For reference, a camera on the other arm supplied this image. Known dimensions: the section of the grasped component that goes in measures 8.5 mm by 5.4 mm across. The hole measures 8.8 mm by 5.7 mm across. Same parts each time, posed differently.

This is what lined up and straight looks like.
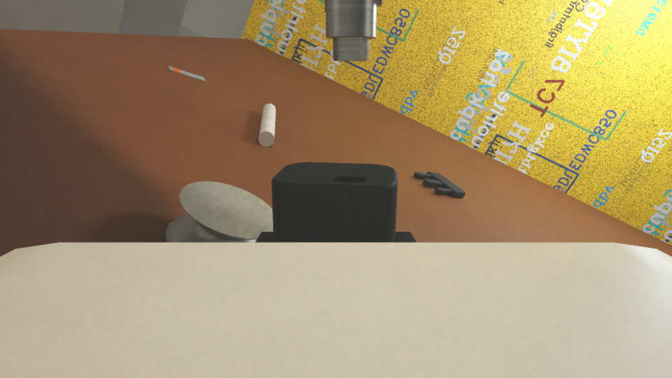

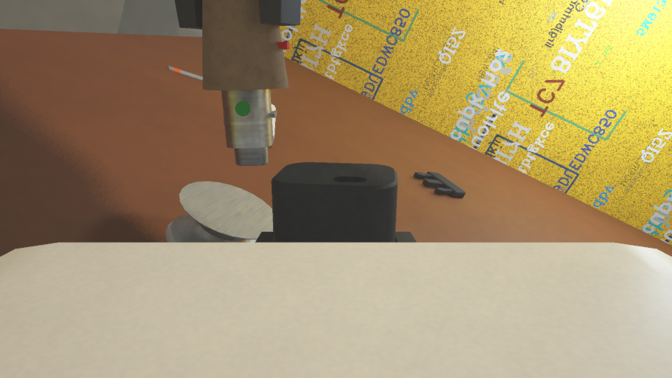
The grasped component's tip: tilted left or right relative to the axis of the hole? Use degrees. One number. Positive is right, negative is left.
1.5

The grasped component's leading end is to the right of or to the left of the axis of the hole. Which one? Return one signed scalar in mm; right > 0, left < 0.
-24.7

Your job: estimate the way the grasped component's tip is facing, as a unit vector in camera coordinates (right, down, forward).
[0.02, 0.95, 0.30]

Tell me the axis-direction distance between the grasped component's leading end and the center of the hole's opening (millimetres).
3.0 mm

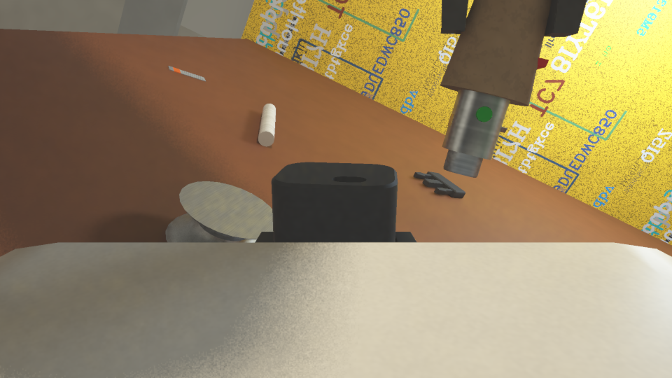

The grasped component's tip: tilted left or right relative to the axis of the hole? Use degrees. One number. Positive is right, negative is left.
-12.7

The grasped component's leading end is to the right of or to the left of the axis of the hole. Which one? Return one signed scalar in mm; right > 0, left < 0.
27.0

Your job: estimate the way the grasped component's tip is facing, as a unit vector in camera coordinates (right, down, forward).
[-0.24, 0.95, 0.20]

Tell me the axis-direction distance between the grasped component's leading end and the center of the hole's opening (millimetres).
2.3 mm

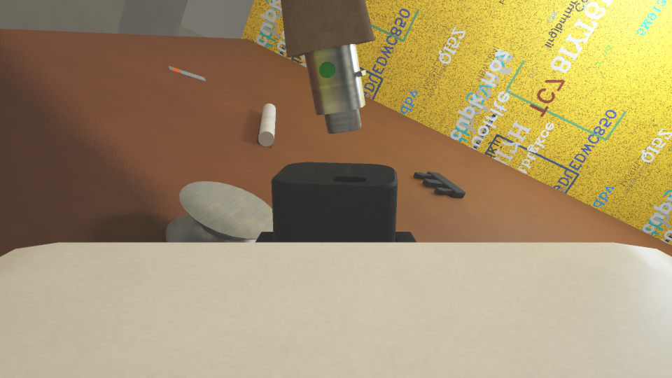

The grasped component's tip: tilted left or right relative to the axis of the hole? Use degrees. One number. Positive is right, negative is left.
10.6

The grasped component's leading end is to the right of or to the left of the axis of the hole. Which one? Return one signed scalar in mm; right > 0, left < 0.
-1.3

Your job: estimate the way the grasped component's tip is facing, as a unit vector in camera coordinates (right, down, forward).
[0.18, 0.94, 0.28]

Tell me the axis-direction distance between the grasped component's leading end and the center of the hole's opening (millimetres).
12.4 mm

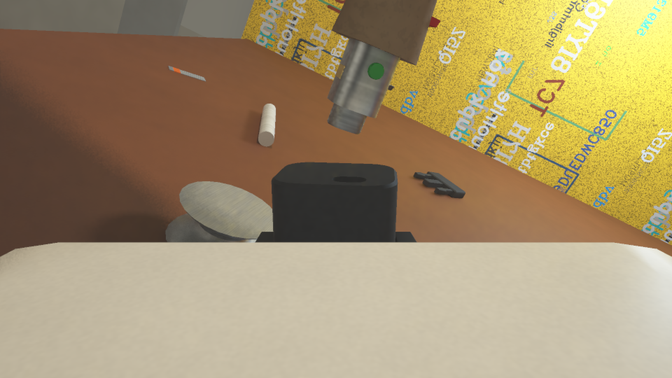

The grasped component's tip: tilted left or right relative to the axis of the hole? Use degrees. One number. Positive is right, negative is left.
-20.9

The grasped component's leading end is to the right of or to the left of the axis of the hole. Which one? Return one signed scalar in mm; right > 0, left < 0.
-1.6

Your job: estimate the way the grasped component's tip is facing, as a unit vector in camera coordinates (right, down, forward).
[-0.36, 0.89, 0.28]

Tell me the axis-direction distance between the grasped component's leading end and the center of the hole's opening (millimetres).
13.4 mm

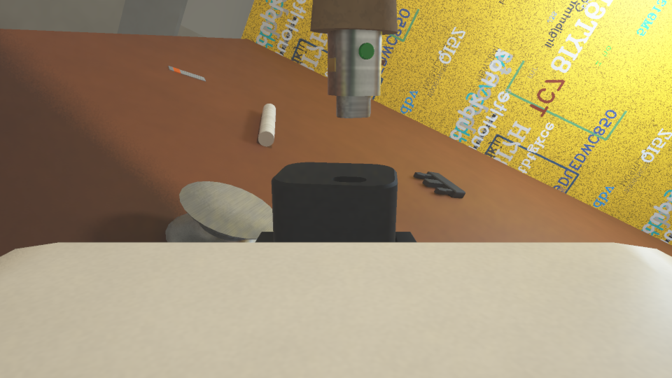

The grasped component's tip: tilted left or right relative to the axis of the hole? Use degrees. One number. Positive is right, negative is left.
0.0

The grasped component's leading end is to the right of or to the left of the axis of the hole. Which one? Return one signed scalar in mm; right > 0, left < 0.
0.8

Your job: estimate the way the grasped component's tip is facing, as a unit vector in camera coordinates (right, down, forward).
[-0.01, 0.97, 0.26]

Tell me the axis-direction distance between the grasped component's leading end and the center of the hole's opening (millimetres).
15.8 mm

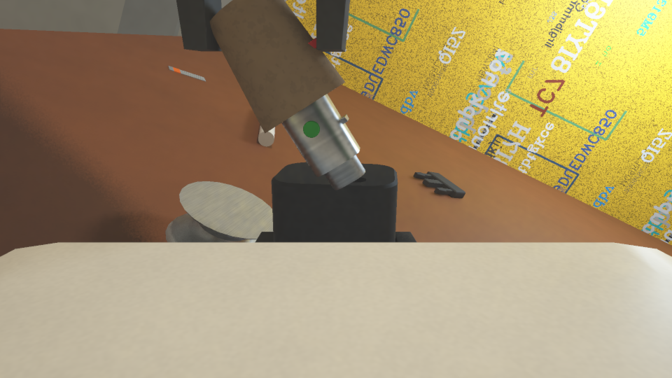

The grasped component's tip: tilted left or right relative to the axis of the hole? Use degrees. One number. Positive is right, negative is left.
32.2

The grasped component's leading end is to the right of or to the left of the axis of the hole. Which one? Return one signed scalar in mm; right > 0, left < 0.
0.2

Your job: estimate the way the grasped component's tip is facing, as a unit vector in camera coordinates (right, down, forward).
[0.53, 0.83, 0.19]

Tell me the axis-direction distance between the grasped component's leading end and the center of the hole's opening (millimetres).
2.3 mm

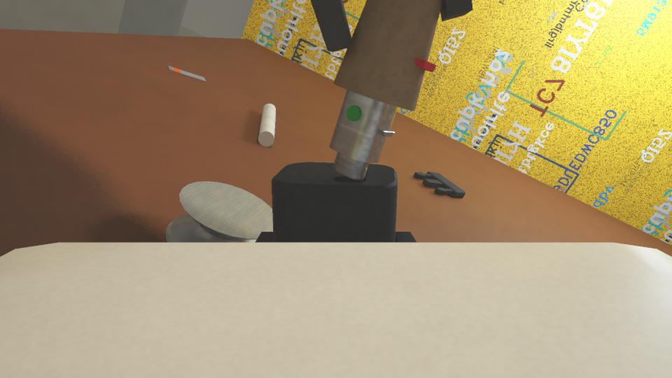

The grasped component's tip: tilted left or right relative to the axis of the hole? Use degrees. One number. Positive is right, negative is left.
-17.0

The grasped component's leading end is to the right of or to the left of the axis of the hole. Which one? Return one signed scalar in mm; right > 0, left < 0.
-0.4

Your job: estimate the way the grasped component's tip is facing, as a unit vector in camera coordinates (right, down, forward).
[-0.30, 0.91, 0.28]

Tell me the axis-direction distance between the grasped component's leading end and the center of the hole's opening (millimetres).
2.4 mm
